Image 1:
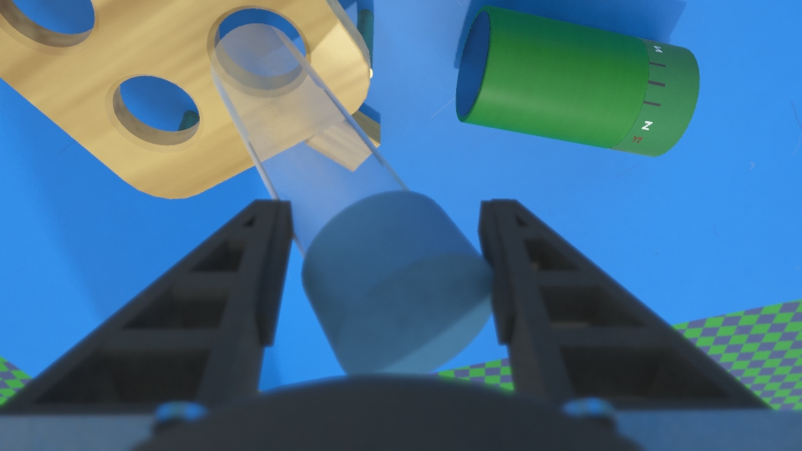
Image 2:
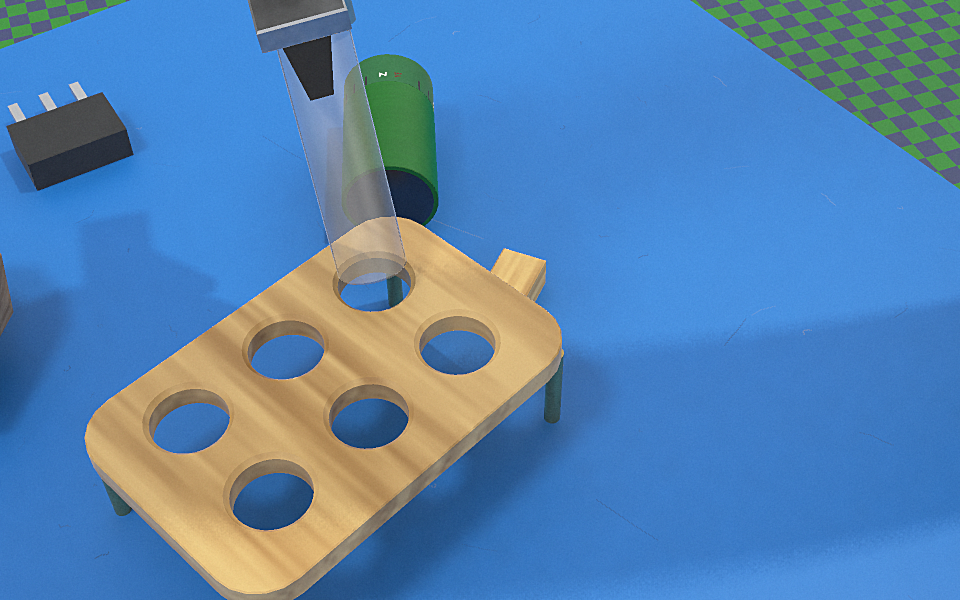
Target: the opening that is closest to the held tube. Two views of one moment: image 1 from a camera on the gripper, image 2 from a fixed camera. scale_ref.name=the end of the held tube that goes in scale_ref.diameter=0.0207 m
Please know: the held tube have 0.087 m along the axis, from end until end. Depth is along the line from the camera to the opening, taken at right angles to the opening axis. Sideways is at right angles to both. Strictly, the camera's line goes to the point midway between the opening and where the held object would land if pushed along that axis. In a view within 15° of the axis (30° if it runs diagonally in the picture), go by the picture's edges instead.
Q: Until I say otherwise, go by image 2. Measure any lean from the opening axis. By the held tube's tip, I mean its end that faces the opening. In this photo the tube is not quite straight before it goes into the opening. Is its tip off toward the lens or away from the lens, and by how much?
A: Toward the lens, 24°
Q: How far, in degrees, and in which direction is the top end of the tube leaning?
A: 8° to the left
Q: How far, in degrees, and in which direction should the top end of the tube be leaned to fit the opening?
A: 8° to the right
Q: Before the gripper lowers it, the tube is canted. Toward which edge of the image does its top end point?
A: Left
